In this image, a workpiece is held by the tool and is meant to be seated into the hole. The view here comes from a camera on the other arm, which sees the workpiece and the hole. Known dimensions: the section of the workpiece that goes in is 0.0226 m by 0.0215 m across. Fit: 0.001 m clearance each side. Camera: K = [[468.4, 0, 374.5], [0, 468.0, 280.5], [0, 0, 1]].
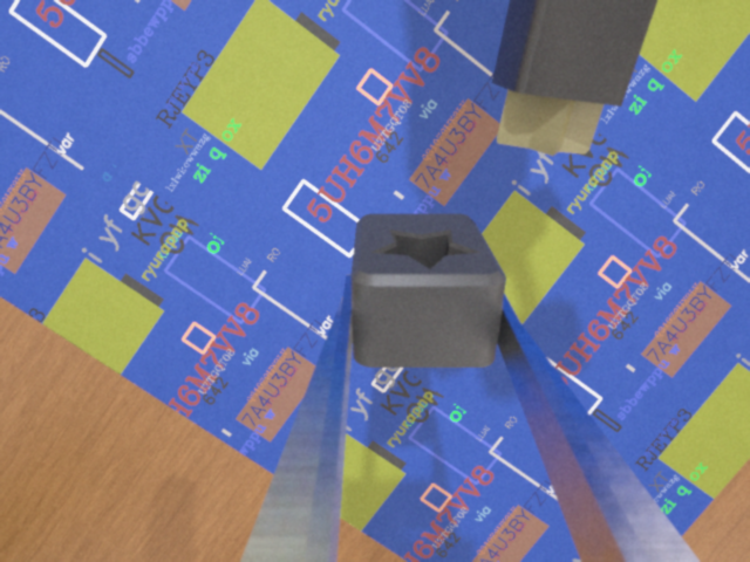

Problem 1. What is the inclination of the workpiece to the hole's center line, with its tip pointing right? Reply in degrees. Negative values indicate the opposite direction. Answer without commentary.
-7
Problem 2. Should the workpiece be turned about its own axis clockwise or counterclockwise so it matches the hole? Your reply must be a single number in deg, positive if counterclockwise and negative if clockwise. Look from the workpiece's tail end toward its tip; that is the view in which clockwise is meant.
0
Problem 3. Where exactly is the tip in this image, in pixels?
x=537, y=145
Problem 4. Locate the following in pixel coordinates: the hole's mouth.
x=424, y=245
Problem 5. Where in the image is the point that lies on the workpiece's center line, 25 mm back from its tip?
x=568, y=30
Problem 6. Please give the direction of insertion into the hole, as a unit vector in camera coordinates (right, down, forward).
[0.00, 0.89, 0.45]
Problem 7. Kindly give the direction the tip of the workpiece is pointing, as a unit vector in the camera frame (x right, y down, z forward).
[-0.12, 0.88, 0.46]
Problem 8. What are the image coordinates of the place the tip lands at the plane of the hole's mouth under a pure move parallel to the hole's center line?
x=521, y=250
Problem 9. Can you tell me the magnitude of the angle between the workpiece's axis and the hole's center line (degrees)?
7 deg
